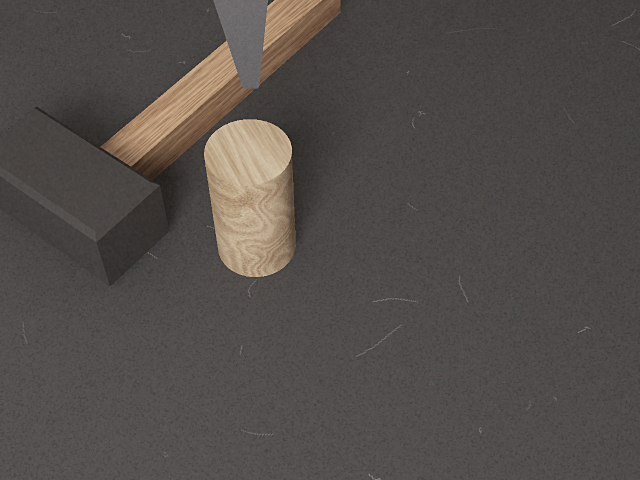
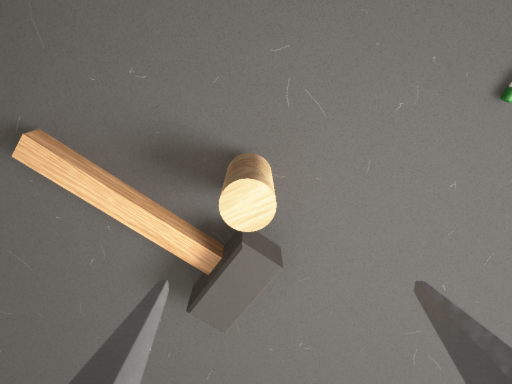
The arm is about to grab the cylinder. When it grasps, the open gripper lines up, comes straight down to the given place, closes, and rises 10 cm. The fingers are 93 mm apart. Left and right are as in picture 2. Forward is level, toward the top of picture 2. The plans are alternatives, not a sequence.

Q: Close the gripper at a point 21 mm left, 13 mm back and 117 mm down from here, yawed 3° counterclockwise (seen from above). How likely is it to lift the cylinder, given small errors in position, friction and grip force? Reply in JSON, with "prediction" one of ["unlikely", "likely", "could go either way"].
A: {"prediction": "likely"}

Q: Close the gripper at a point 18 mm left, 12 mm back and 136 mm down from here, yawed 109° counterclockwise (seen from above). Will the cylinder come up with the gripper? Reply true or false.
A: true

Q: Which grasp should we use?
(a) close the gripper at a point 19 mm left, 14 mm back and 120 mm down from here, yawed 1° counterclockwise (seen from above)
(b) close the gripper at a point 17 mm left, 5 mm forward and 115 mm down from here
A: (a)
